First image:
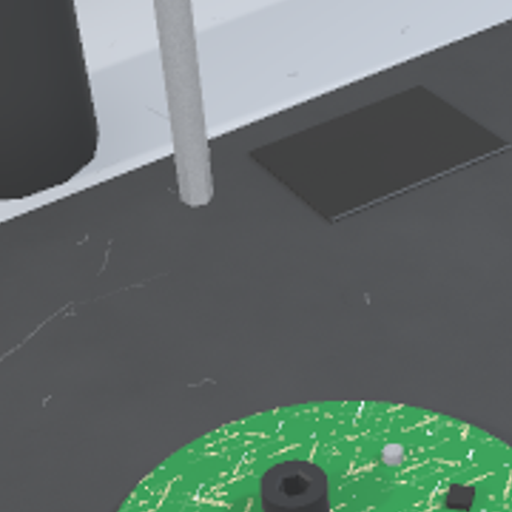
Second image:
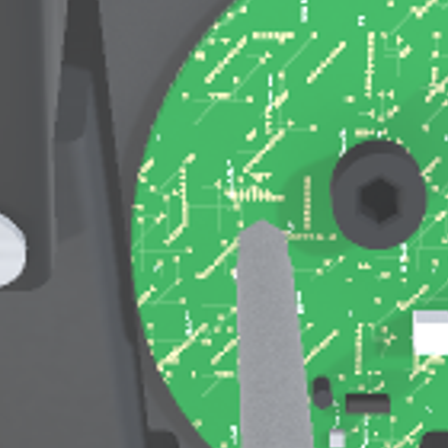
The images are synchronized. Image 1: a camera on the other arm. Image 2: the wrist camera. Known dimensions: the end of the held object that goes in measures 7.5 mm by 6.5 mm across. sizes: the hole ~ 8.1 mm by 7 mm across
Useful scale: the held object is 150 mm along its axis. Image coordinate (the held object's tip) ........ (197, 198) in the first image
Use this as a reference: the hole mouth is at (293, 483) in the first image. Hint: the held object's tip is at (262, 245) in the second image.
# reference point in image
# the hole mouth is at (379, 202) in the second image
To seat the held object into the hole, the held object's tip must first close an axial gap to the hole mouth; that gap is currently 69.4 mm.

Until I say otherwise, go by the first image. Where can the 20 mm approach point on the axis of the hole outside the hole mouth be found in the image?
(287, 422)
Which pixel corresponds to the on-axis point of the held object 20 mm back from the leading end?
(186, 114)
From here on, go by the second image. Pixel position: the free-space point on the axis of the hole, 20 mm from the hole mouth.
(387, 236)
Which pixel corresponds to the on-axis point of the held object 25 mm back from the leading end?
(267, 313)
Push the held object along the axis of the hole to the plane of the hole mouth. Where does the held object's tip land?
(260, 120)
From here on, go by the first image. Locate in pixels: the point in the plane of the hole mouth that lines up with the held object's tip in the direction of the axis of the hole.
(230, 434)
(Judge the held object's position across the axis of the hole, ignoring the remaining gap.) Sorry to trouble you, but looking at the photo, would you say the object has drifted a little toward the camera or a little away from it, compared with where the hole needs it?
away
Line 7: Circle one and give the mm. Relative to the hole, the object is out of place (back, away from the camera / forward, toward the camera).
Back, away from the camera, 21.4 mm
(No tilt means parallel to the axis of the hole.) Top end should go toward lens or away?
away
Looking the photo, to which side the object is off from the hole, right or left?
Left
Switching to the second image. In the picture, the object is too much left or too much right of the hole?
Too much left
